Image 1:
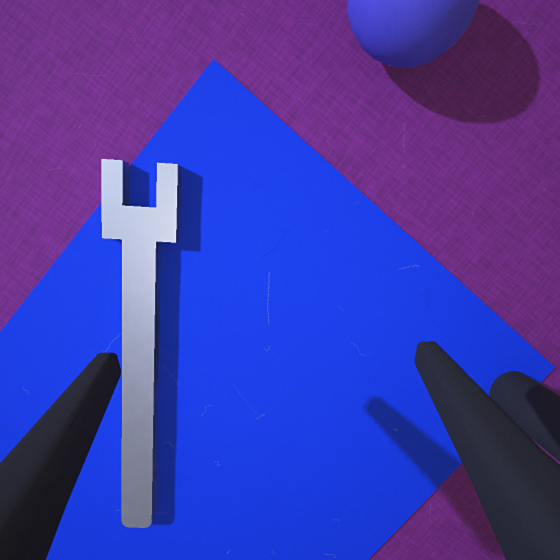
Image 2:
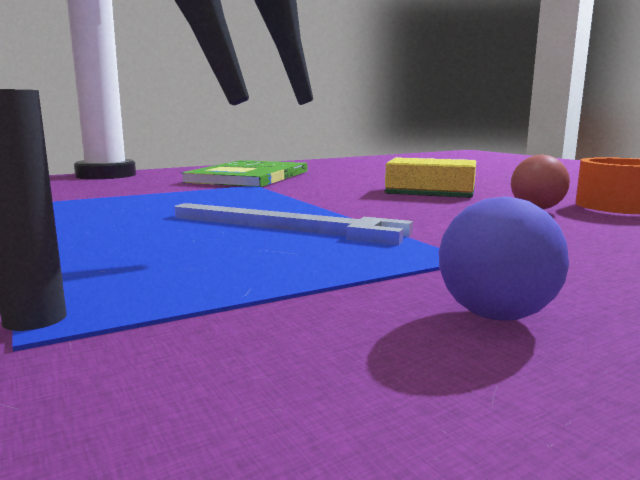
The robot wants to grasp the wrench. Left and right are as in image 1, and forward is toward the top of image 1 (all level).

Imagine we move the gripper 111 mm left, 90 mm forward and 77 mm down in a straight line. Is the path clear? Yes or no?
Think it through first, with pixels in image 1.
Path of the gripper's tip: (269, 357) to (45, 136)
Height above the table: 108 mm to 31 mm
Nothing is in the way.
Answer: Yes
